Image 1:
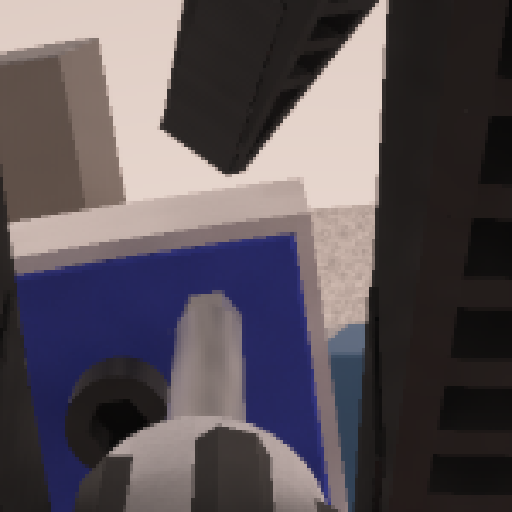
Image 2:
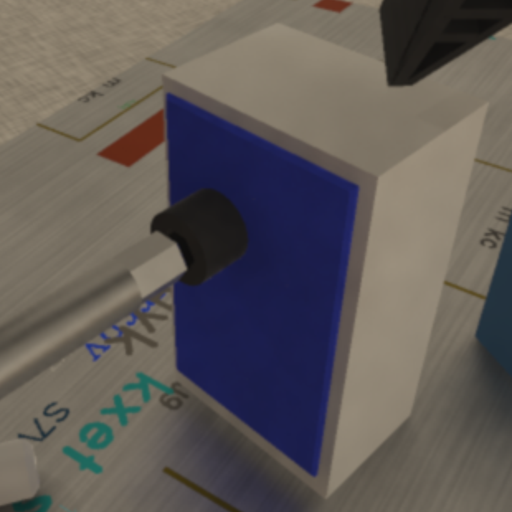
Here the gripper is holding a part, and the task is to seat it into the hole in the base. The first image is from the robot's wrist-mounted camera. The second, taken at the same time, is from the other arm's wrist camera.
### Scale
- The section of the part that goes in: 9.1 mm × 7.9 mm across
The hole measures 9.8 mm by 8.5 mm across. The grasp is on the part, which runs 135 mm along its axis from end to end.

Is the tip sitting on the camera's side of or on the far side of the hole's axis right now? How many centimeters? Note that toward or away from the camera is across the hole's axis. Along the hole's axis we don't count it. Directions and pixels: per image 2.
2.61 cm to the camera's side
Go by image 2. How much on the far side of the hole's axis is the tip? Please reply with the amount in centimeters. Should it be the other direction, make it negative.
-2.61
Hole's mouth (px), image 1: [117, 426]
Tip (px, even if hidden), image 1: [209, 318]
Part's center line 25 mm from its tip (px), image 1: [207, 364]
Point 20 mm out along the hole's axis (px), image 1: [109, 467]
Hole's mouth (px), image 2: [177, 249]
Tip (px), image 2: [169, 254]
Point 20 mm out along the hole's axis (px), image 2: [100, 297]
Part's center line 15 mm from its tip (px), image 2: [96, 300]
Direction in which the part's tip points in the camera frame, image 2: [0.71, -0.44, 0.54]
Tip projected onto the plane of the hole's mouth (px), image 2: [243, 208]
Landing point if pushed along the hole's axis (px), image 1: [210, 292]
